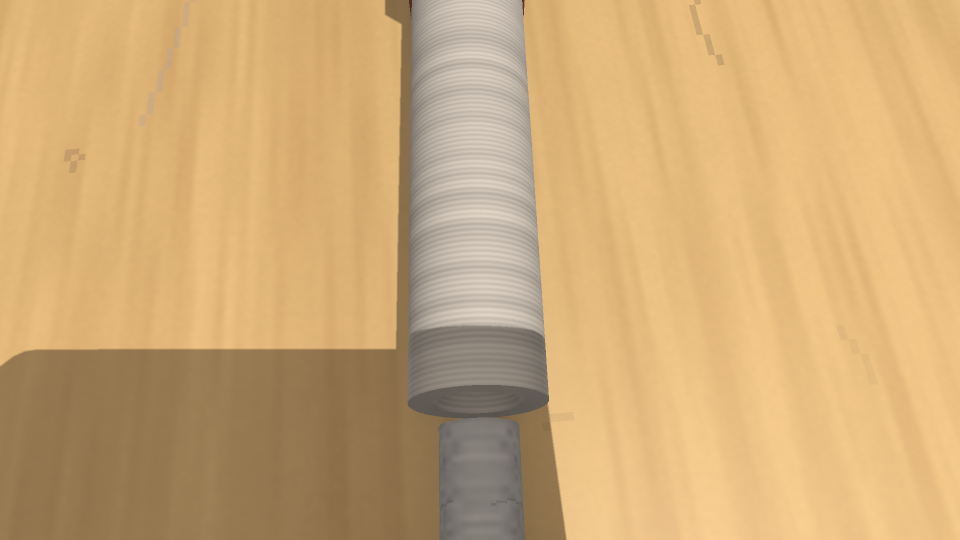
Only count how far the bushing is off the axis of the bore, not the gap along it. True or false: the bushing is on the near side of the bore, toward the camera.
True

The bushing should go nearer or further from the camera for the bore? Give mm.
Further, 0.7 mm.
